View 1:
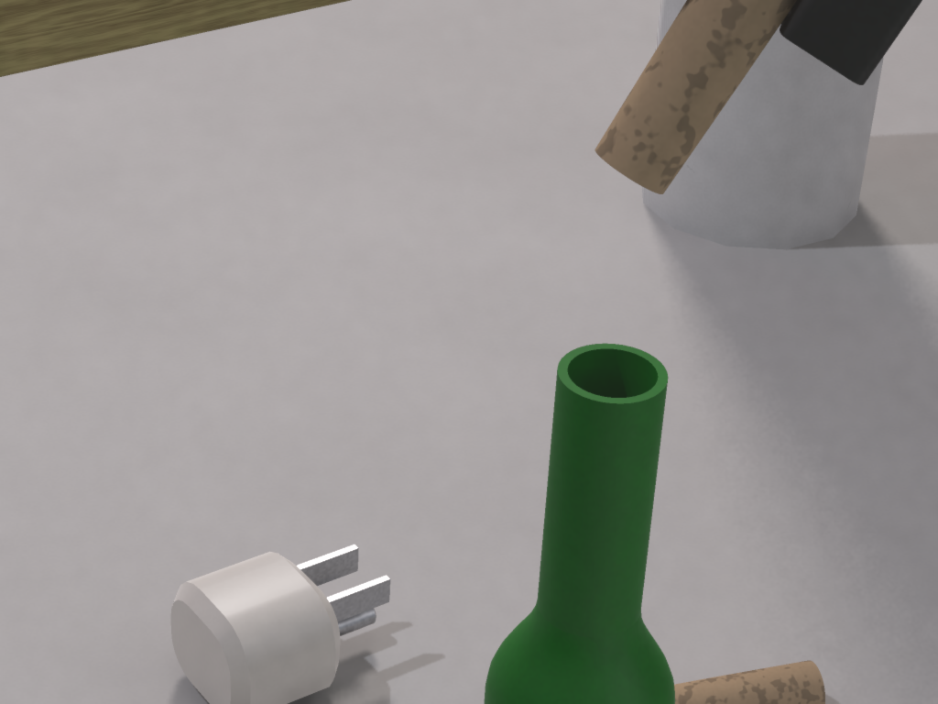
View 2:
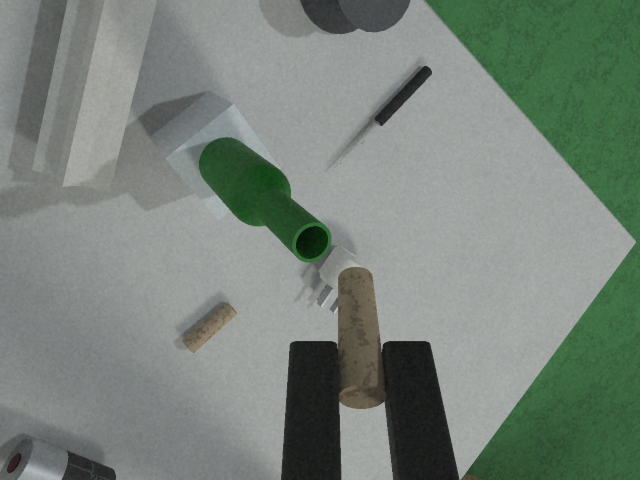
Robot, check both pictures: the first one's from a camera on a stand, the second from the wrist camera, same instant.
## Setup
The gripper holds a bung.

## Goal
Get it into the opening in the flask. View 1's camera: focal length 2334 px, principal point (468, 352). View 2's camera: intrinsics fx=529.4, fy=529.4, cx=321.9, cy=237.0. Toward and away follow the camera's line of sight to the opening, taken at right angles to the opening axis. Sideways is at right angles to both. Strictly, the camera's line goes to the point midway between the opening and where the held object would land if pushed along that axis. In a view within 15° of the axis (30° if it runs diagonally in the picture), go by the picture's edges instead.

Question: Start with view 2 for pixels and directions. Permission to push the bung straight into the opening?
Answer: No. Swing the bung's rear end 32° up in the image, pivoting on its leading end. Move the bung 0.8 mm down in the image. Then push it straight in.

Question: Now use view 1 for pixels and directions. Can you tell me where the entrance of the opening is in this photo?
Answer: (612, 372)

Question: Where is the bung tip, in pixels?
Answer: (629, 171)

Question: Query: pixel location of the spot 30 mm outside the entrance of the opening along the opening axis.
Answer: (632, 174)

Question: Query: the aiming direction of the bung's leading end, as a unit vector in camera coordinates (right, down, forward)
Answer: [-0.53, 0.81, 0.25]

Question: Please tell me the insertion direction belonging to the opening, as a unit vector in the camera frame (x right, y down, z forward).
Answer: [-0.05, 0.84, 0.53]

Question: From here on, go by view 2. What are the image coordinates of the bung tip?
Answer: (355, 278)

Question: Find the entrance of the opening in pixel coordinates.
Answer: (312, 242)

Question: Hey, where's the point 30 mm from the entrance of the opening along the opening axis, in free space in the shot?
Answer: (353, 279)

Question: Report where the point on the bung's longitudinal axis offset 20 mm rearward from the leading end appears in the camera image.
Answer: (358, 334)

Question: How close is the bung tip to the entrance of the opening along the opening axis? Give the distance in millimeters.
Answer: 30.8 mm

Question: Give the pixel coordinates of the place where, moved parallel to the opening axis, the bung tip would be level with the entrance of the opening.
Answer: (313, 240)

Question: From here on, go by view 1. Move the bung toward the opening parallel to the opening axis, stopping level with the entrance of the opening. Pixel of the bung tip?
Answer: (608, 375)
